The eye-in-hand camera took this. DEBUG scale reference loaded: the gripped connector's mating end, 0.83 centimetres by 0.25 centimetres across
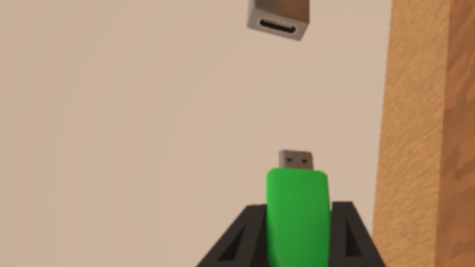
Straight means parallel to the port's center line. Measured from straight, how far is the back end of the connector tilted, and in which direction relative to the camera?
11°, toward the camera
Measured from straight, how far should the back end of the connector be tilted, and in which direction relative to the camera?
11°, away from the camera
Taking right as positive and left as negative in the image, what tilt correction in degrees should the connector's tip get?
3°
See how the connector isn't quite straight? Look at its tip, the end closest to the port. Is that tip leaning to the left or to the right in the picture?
Left
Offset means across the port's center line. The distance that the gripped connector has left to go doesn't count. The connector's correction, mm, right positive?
-4.9 mm
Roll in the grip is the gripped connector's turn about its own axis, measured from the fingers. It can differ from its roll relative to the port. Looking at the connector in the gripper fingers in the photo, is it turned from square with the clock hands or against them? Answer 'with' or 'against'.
with
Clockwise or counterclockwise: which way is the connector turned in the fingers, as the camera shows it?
clockwise
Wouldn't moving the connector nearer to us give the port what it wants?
Yes
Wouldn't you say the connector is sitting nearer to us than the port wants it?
No
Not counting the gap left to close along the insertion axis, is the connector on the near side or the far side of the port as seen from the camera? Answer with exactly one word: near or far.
far
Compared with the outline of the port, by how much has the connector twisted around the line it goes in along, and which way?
Anticlockwise, 8°.
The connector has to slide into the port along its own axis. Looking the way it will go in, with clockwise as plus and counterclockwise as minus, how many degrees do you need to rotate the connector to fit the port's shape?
+8°
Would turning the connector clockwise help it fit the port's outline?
Yes.
